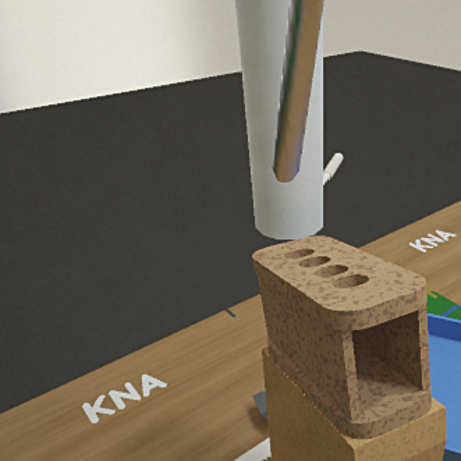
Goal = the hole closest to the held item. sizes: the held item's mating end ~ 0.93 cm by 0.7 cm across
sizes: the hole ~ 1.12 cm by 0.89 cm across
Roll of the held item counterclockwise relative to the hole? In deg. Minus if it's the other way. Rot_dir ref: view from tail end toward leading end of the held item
-3
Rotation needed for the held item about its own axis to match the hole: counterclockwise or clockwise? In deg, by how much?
3° counterclockwise
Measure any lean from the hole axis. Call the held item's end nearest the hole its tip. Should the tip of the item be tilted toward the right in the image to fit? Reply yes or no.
yes
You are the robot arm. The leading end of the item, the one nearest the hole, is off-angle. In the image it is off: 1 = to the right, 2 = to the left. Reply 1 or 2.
2
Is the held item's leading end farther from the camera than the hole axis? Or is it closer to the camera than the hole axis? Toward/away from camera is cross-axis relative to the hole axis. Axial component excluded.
Farther
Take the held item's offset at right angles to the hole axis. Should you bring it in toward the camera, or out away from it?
In toward the camera
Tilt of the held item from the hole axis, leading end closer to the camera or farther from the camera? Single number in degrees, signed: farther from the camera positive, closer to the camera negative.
26
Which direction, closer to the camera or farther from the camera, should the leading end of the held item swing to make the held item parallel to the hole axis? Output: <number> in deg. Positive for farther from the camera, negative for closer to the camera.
-26
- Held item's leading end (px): [284, 178]
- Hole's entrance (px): [299, 253]
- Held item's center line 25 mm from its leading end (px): [293, 110]
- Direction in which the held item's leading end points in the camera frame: [-0.15, 0.69, 0.71]
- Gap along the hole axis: 26.2 mm
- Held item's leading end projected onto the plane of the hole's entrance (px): [295, 251]
